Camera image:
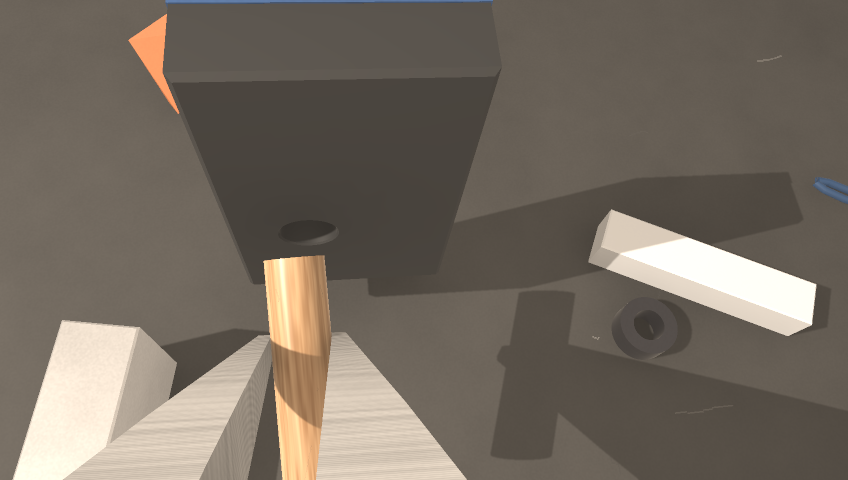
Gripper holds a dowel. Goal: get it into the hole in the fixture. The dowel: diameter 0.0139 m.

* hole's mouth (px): (308, 233)
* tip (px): (294, 258)
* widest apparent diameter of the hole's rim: 57 px
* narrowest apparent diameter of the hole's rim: 24 px
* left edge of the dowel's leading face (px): (263, 261)
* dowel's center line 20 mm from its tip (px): (301, 344)
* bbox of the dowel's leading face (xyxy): [263, 255, 324, 261]
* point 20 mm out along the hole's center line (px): (310, 309)
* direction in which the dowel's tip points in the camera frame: [-0.10, -0.99, 0.04]
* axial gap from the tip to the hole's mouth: 10.4 mm
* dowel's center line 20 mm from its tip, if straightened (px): (295, 342)
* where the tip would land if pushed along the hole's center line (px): (293, 217)
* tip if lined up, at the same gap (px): (309, 271)

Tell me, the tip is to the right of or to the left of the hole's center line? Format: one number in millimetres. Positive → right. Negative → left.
-3.6

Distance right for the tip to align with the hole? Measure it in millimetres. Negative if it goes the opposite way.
3.6

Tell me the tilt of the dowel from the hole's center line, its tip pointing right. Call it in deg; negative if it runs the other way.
-3.7

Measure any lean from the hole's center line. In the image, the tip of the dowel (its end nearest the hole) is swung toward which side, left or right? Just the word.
left

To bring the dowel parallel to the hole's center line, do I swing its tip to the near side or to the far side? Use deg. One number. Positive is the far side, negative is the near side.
20.9

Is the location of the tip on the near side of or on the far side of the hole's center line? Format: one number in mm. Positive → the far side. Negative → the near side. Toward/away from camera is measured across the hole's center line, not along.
-8.9

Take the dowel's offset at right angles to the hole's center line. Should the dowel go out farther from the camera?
Yes
